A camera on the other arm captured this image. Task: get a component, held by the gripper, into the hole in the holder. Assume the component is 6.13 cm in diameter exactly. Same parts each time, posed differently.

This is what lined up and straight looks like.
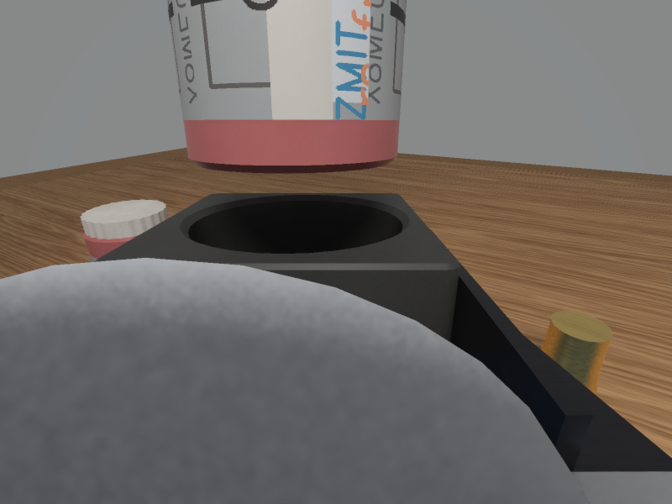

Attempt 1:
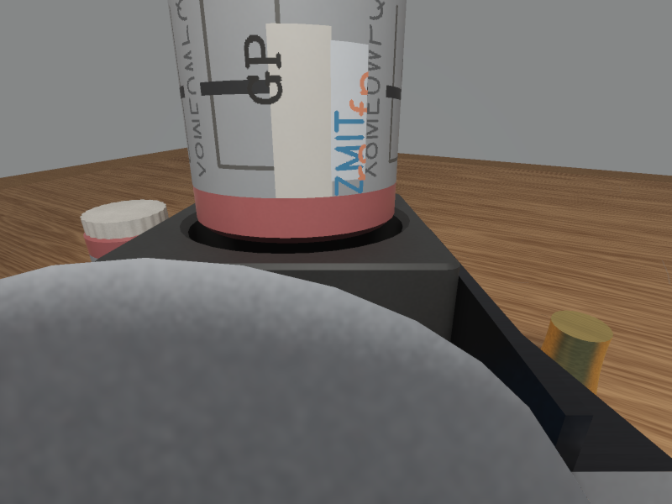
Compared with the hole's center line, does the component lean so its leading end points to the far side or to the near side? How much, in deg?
0 deg
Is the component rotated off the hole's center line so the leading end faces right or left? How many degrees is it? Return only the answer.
0 deg
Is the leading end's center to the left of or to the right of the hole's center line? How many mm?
right, 0.1 mm
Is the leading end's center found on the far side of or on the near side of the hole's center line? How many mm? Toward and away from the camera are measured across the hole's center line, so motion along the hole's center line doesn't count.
far side, 0.3 mm
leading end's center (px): (298, 215)

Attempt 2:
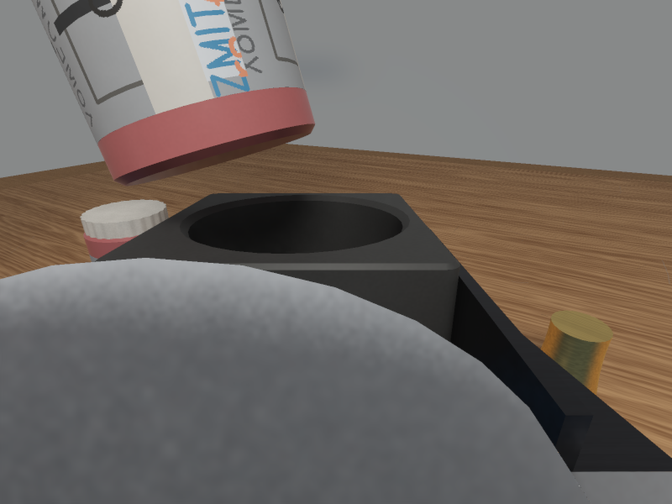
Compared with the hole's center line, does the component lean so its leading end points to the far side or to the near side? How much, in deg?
near side, 6 deg
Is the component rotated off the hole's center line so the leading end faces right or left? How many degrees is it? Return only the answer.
right, 15 deg
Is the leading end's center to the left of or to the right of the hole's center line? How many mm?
left, 22.1 mm
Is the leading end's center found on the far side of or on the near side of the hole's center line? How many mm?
far side, 6.9 mm
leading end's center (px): (223, 158)

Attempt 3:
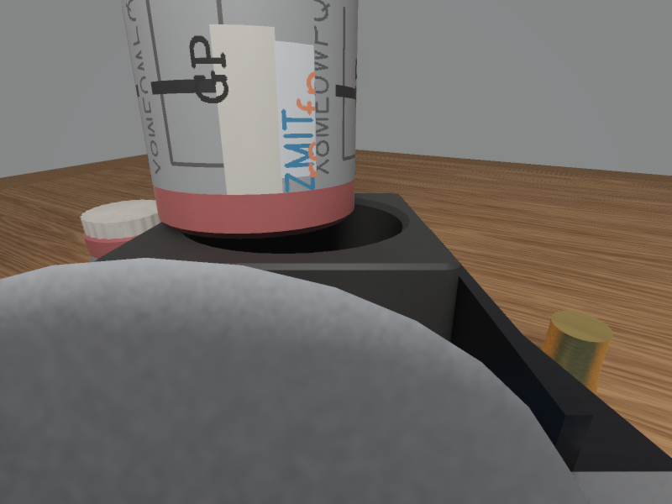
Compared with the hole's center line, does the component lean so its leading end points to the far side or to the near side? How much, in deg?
0 deg
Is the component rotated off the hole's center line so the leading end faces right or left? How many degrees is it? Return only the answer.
0 deg
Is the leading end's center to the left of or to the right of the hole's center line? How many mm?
left, 11.8 mm
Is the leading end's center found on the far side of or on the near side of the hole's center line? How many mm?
far side, 4.7 mm
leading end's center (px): (261, 212)

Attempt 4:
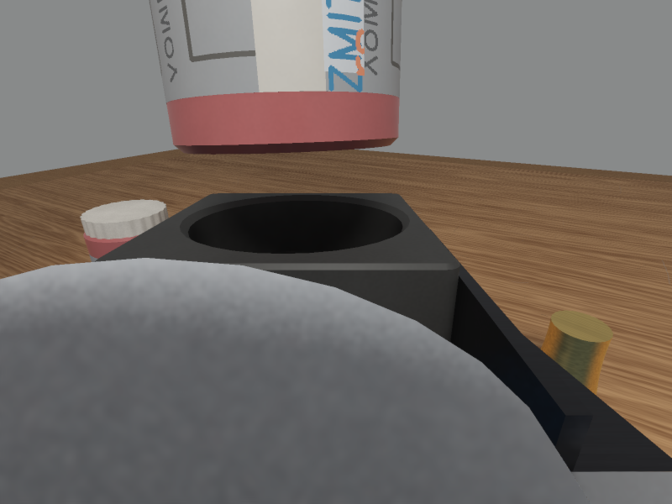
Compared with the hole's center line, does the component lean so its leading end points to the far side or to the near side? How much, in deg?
near side, 2 deg
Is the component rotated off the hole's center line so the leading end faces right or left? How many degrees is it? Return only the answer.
right, 2 deg
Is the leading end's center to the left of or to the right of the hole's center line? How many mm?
left, 1.7 mm
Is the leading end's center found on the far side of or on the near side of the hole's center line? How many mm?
near side, 5.9 mm
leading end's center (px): (290, 147)

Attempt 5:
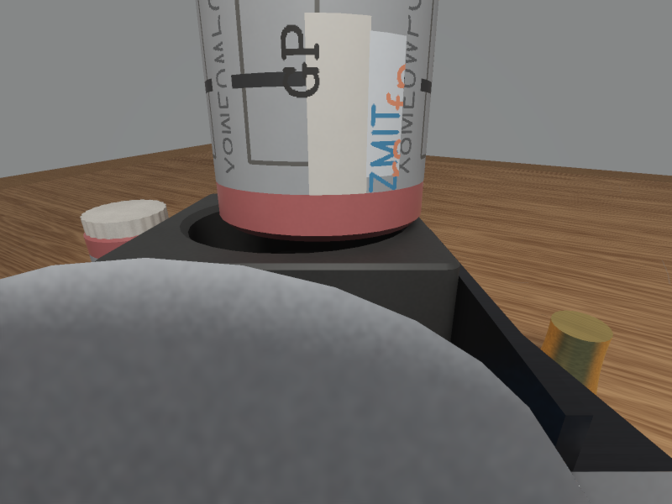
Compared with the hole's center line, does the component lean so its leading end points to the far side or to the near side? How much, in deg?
0 deg
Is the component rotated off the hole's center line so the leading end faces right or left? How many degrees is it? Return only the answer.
0 deg
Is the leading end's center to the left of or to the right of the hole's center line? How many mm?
right, 7.5 mm
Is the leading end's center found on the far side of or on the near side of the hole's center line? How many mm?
near side, 2.7 mm
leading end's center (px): (321, 213)
